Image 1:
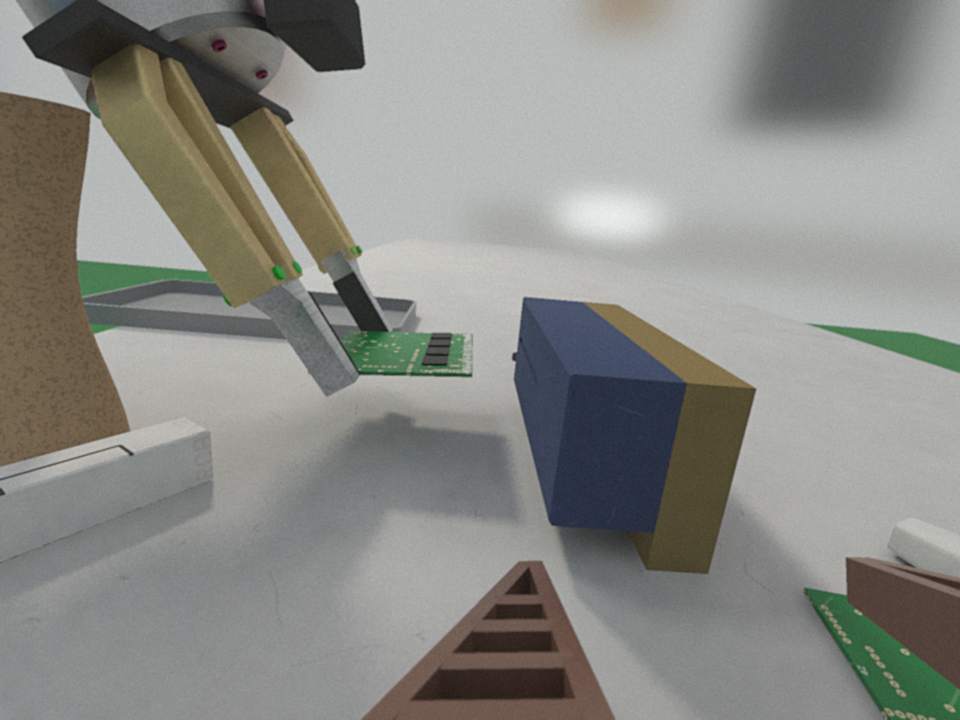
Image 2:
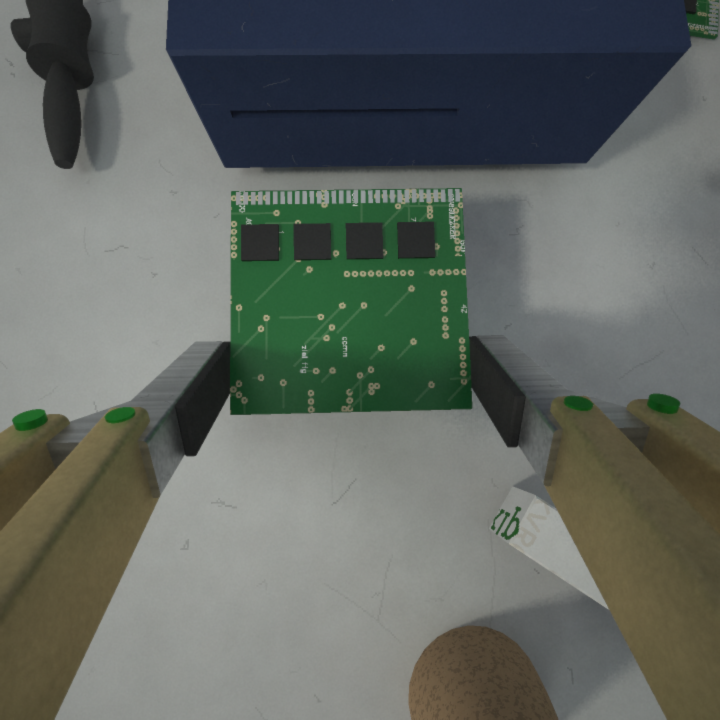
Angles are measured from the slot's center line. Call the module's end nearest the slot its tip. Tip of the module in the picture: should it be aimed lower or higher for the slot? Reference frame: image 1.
lower
